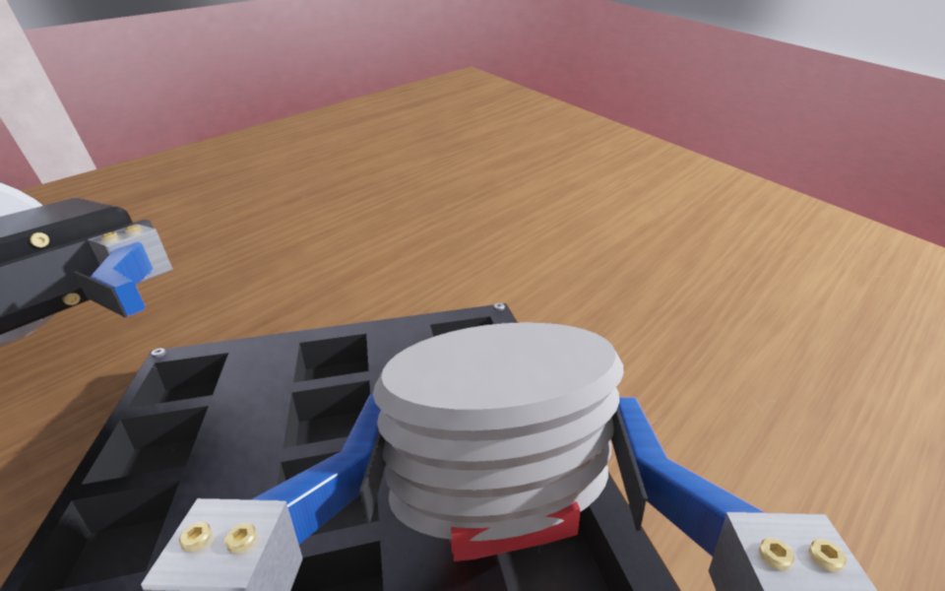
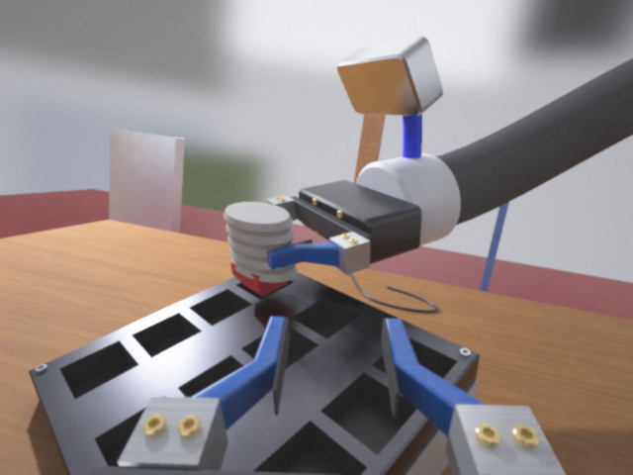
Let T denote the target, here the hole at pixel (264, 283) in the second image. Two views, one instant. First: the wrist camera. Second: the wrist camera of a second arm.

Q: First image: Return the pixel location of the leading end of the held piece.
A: (500, 518)

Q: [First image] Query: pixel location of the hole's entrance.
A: (555, 552)

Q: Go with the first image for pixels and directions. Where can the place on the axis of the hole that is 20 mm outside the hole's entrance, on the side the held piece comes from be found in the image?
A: (559, 502)

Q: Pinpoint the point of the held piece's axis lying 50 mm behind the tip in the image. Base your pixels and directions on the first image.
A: (501, 371)

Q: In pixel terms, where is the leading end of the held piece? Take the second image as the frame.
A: (265, 285)

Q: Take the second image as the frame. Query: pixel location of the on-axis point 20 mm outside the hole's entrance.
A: (261, 259)

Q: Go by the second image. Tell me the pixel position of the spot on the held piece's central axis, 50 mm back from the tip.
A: (256, 216)

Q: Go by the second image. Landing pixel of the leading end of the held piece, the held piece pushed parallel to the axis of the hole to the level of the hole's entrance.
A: (267, 294)

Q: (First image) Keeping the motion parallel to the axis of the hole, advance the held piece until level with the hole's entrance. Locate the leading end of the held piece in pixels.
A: (500, 536)

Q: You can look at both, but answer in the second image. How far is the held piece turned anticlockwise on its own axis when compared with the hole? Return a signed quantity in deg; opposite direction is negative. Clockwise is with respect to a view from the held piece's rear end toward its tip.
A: -1

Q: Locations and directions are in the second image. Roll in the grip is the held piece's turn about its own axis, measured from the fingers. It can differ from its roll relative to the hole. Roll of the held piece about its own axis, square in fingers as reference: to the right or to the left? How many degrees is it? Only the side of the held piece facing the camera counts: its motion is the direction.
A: right, 15 degrees

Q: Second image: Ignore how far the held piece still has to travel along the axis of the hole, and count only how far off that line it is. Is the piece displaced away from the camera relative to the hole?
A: No

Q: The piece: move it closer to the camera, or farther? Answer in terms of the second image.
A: Farther
